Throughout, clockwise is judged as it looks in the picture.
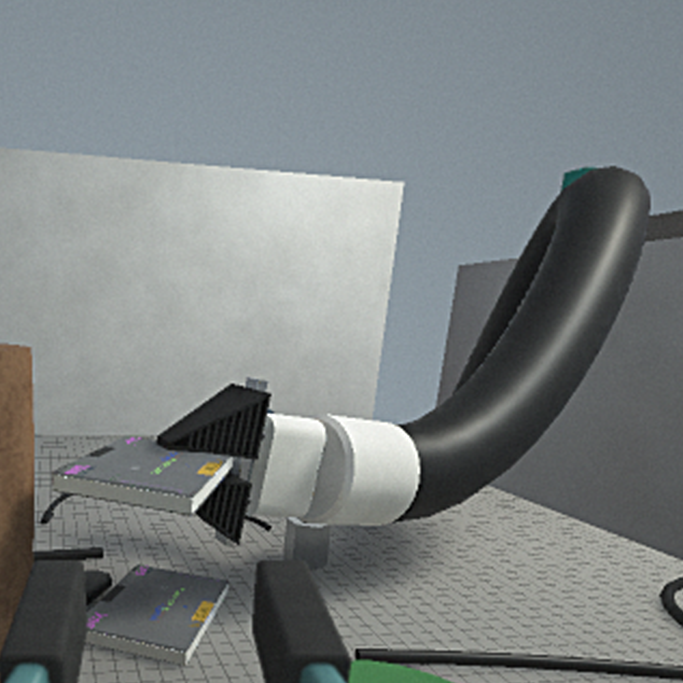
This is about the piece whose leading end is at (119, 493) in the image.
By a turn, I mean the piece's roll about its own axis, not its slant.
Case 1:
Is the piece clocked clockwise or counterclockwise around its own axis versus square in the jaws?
Counterclockwise

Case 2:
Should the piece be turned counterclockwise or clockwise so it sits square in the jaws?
Clockwise

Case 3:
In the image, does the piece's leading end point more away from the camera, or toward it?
Toward
